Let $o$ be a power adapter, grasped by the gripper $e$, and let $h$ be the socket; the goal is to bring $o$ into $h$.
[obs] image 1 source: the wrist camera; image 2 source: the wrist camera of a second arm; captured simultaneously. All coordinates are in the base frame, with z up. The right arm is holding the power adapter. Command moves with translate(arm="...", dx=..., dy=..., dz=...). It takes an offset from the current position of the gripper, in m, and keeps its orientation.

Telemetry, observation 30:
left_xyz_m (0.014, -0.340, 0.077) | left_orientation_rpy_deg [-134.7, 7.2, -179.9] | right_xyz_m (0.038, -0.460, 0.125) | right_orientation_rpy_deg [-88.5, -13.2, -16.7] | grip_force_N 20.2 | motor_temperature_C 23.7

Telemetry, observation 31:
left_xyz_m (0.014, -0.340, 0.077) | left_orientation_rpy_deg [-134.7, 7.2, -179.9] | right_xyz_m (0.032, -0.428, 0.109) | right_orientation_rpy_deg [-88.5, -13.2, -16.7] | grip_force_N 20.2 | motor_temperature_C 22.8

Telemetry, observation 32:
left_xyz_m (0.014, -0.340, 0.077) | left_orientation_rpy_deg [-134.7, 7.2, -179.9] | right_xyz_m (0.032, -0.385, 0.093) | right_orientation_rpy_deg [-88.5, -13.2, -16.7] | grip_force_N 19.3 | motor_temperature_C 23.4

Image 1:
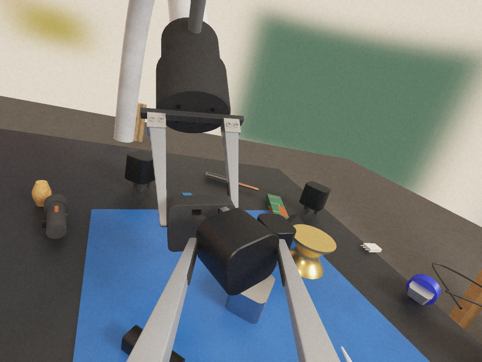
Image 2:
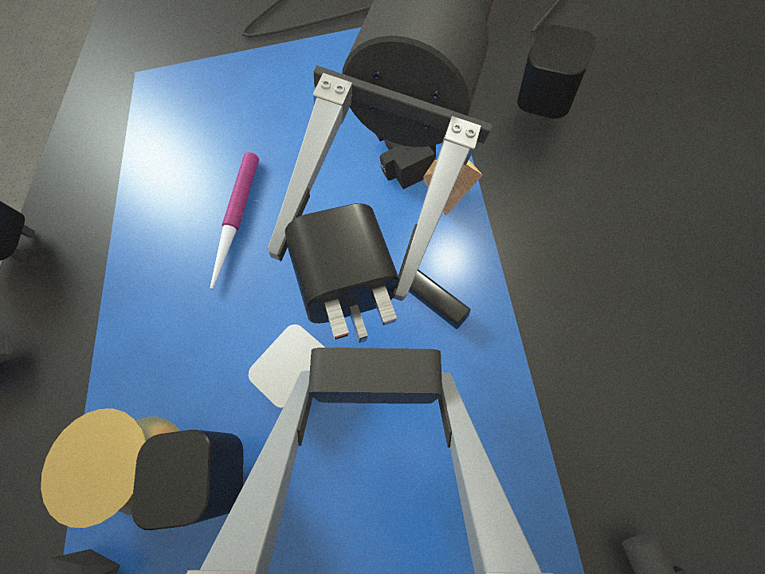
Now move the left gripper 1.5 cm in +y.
translate(arm="left", dx=0.000, dy=0.015, dz=0.000)
